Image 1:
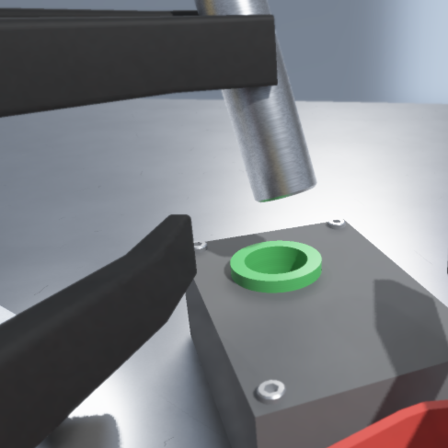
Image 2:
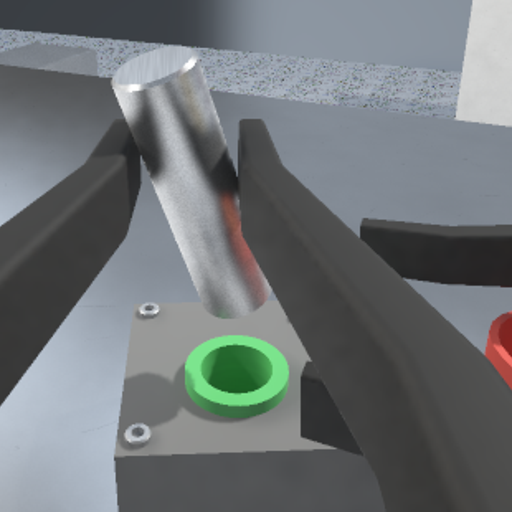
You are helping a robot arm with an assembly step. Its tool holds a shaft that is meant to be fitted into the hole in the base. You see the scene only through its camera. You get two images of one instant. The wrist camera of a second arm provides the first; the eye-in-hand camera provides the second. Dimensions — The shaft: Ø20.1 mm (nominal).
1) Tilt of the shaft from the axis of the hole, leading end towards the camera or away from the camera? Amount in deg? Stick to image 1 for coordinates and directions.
towards, 13.6°
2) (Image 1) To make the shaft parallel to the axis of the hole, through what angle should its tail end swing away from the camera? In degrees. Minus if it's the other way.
-13.6
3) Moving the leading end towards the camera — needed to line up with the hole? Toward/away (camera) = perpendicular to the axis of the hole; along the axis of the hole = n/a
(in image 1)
yes
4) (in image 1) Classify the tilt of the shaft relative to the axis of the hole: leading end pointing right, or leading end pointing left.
right
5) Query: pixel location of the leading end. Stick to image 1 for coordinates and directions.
[286, 193]
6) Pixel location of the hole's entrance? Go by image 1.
[276, 259]
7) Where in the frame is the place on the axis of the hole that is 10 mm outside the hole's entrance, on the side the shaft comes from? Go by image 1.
[274, 231]
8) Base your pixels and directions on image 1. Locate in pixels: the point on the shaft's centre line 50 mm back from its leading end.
[239, 28]
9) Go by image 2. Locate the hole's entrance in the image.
[236, 367]
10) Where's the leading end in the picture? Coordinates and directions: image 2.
[237, 293]
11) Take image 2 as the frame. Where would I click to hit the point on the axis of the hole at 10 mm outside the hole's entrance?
[237, 338]
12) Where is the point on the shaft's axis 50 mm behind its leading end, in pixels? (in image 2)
[182, 143]
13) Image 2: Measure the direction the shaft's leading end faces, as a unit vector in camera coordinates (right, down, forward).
[0.28, 0.82, 0.50]
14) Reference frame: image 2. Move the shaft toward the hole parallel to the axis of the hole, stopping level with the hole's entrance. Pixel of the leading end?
[236, 357]
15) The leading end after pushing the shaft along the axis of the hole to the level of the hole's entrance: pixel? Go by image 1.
[289, 257]
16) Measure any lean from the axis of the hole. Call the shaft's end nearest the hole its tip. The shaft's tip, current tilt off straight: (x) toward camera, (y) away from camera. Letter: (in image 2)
y
